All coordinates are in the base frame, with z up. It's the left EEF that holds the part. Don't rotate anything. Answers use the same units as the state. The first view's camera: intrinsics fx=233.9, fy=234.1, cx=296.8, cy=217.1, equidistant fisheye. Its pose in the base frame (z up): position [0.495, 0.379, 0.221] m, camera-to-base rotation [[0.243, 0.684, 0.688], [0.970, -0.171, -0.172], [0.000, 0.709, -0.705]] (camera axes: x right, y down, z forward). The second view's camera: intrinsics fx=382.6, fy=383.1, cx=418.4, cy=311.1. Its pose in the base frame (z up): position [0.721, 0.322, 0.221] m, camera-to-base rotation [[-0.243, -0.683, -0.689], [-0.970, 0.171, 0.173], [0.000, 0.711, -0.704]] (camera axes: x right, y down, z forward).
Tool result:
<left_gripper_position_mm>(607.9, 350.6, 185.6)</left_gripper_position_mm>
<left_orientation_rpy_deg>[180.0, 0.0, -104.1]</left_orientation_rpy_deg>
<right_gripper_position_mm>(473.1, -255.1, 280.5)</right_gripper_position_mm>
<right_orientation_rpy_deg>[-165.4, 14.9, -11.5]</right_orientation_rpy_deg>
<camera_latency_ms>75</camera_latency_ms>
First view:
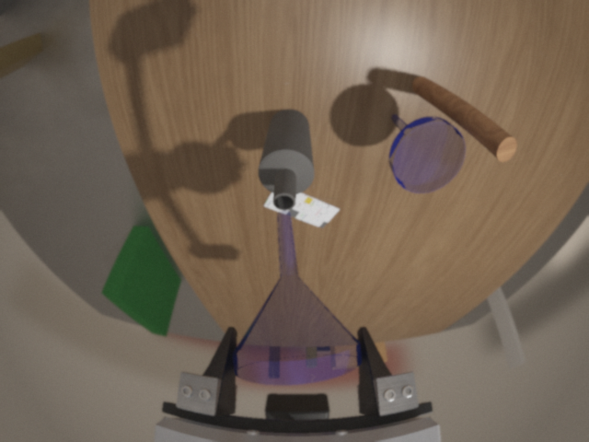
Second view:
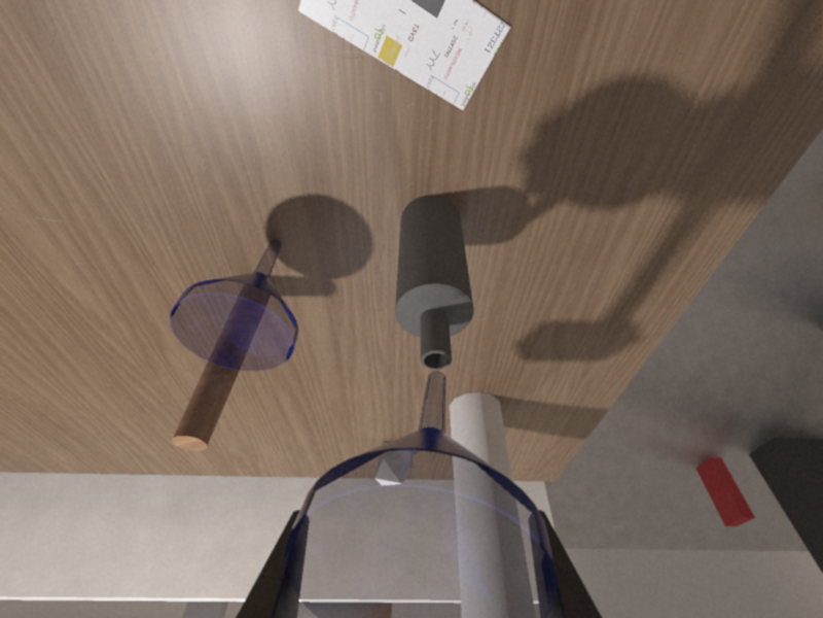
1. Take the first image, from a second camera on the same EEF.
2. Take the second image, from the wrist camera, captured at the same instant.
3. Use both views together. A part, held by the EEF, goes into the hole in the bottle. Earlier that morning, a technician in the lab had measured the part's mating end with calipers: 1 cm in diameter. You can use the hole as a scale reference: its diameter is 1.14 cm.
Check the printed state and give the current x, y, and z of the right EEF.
(473.1, -255.1, 280.5)
